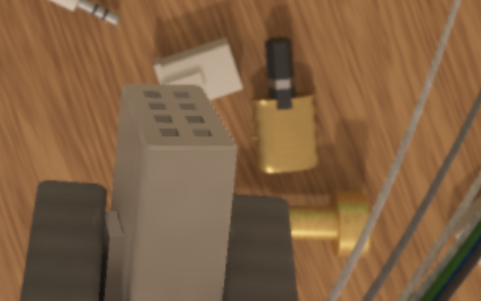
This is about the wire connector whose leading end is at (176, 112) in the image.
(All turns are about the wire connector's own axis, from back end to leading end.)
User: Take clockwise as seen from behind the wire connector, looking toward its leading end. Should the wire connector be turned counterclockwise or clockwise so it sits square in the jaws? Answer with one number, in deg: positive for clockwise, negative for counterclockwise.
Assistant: -10

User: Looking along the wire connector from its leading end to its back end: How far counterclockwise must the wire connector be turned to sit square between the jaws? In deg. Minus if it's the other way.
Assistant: -10

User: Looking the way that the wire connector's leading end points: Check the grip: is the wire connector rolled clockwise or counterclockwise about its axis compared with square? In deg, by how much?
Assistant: Clockwise, 10 degrees

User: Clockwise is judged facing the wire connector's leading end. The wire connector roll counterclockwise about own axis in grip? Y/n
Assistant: Yes
